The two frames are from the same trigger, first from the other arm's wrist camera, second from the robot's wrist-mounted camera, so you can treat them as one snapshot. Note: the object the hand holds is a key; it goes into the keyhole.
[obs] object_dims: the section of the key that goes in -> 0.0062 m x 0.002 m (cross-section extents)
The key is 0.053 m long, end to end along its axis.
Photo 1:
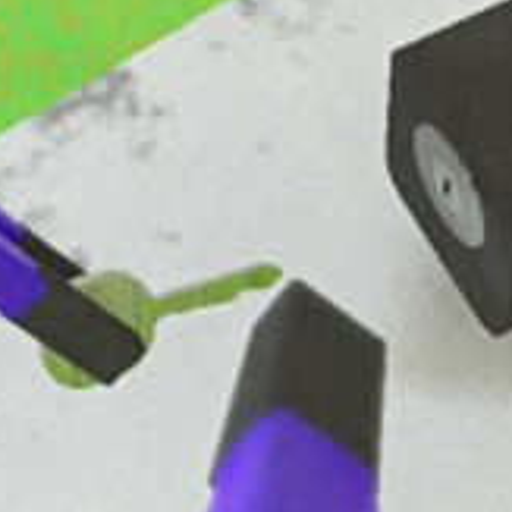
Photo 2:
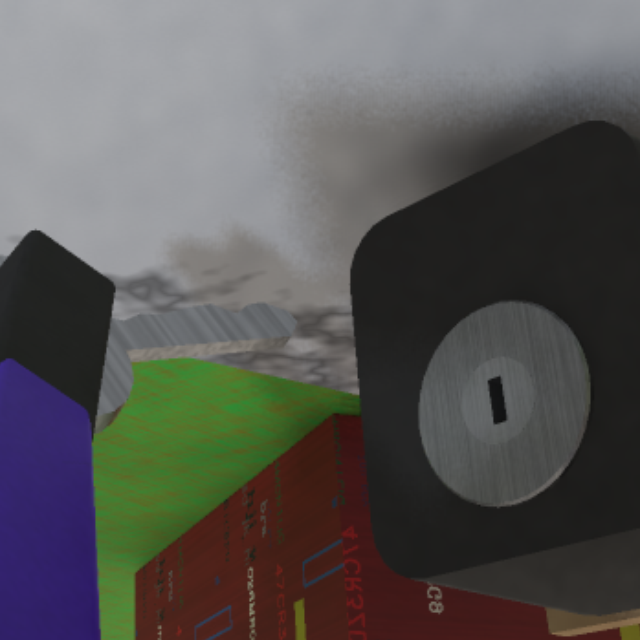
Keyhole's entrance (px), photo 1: (447, 187)
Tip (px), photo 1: (279, 270)
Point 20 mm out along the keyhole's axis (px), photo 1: (364, 226)
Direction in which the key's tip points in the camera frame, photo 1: [0.81, -0.28, 0.51]
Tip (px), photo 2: (288, 322)
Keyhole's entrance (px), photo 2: (497, 400)
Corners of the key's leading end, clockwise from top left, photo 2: (288, 311), (297, 322), (289, 333), (280, 323)
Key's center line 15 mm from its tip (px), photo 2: (200, 329)
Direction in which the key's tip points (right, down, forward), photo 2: [0.72, 0.04, 0.69]
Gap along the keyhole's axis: 40.1 mm
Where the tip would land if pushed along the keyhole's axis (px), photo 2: (495, 394)
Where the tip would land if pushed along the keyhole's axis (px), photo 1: (447, 189)

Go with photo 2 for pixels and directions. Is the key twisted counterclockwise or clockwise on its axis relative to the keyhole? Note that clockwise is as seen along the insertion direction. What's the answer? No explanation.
Counterclockwise

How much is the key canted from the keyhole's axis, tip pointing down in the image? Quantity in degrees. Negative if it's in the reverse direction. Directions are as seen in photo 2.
-15.5

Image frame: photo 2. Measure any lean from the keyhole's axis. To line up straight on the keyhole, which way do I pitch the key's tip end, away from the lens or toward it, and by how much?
Toward the lens, 9.5°

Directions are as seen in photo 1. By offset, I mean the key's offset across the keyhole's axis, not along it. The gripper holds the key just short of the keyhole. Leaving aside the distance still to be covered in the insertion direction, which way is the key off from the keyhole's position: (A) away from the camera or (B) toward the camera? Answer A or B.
A

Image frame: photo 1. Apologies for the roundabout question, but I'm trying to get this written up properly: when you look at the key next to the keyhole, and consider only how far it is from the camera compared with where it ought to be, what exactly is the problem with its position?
It's too far from the camera

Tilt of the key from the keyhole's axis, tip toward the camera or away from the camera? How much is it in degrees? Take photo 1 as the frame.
16.7° away
